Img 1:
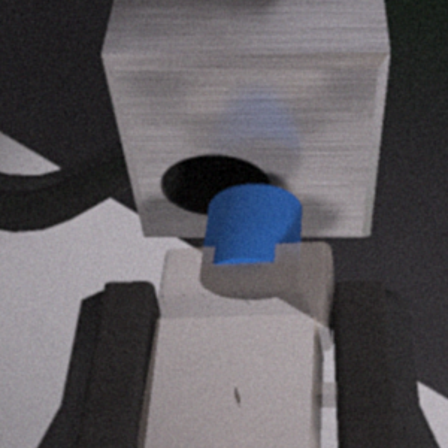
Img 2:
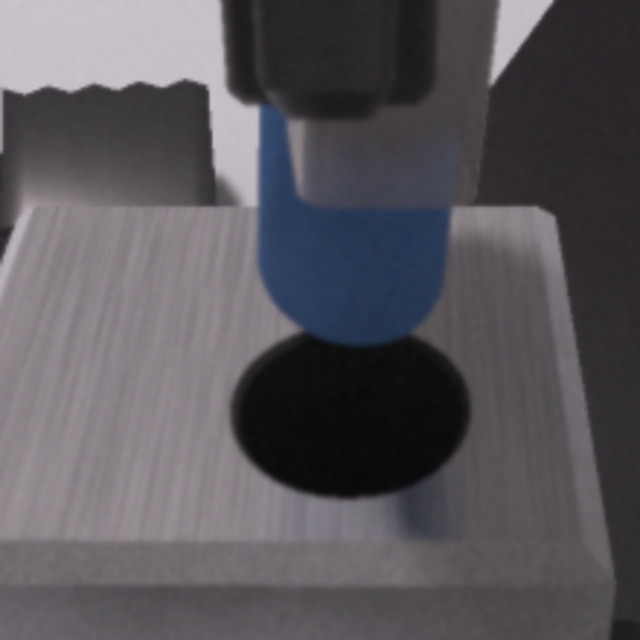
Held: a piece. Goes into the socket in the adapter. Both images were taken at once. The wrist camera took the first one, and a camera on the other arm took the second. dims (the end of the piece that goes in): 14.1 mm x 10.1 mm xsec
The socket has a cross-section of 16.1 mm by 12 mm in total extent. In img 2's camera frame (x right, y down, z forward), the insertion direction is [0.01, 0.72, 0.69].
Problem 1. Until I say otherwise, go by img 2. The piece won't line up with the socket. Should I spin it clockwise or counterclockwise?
Spin it 7° clockwise.

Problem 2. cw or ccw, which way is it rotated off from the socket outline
ccw

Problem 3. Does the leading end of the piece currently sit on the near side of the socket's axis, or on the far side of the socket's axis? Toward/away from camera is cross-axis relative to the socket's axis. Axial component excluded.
Far side

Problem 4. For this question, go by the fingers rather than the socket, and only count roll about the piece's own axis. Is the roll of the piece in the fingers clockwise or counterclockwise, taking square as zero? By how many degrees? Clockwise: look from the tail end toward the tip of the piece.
8° counterclockwise

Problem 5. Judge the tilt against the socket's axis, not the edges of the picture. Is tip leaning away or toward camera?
away

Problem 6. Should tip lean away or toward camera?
toward

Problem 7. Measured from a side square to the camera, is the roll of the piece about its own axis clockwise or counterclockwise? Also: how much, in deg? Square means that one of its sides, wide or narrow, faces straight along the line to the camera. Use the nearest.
8° counterclockwise

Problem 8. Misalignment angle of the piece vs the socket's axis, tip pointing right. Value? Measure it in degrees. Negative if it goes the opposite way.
-4

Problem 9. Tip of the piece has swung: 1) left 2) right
1

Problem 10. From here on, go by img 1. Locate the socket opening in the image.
[215, 186]

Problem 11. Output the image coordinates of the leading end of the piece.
[255, 206]

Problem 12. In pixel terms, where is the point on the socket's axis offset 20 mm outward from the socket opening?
[207, 289]

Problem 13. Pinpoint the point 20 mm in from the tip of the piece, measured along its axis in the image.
[244, 319]

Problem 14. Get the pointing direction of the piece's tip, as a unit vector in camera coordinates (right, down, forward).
[0.05, -0.85, 0.53]

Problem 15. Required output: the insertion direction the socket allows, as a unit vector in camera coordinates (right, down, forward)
[0.00, -0.81, 0.59]

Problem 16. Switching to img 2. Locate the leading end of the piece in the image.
[349, 274]

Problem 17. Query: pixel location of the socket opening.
[350, 405]

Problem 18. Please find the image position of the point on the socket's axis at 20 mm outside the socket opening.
[344, 18]

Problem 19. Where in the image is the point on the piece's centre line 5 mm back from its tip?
[355, 188]

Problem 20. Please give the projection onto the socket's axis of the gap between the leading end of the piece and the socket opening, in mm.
4.3

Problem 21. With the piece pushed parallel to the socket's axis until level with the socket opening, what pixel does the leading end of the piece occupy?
[350, 343]

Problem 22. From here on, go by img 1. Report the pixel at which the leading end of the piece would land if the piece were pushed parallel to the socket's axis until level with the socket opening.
[256, 186]
